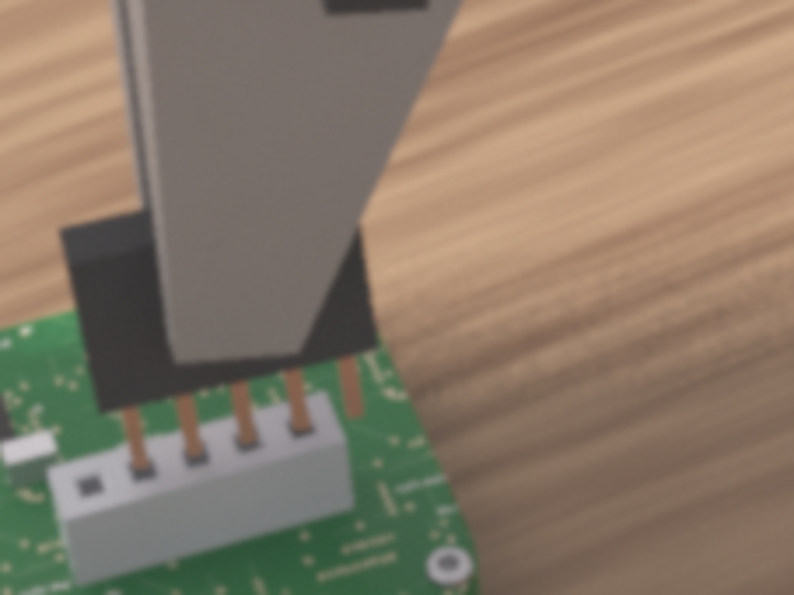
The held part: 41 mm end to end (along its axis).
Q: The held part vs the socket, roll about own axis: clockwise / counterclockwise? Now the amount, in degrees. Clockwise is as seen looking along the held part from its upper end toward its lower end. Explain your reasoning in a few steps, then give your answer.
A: Across its lower end, its midline runs from [132, 464] to [362, 410]
Matched to the socket, that would run from [134, 470] to [360, 405]
So it's rolled about 4° clockwise
Answer: 4° clockwise

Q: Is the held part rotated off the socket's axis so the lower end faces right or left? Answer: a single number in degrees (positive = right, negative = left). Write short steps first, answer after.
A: Lower end at [247, 437]
10 mm back along its center line: [238, 384]
If it were straight, that would be at [240, 389]
The difference has a component of 1.9 px left
At about 6.97 px/mm, that's 1.9 / 6.97 = 0.3 mm
Its upper end leans asin(0.3 / 10) = 2° that way, so its lower end points right
Answer: 2

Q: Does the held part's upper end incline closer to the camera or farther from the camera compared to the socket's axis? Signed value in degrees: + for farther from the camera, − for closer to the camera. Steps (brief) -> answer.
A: If it were straight, the held part would be seen about 43° from end-on
It's seen about 50° from end-on
Its upper end leans 50 - 43 = 7° farther from the camera, so its lower end points closer to the camera
Answer: 7
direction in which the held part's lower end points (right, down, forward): [0.15, 0.83, 0.54]
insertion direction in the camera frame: [0.11, 0.77, 0.63]
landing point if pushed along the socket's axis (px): [249, 450]
